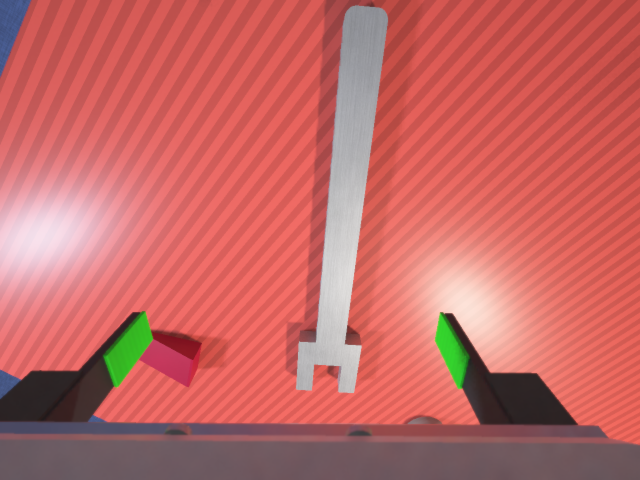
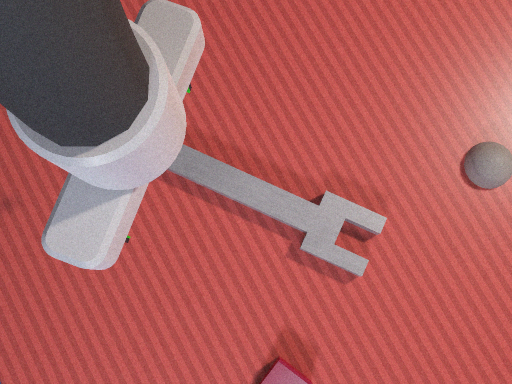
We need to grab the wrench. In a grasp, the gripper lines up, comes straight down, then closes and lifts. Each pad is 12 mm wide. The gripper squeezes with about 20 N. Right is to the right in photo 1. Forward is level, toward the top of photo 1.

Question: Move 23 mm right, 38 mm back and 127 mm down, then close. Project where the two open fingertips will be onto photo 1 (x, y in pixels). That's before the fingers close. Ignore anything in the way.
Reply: (274, 258) and (403, 258)

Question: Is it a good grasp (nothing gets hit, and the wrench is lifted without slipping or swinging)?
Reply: Yes.
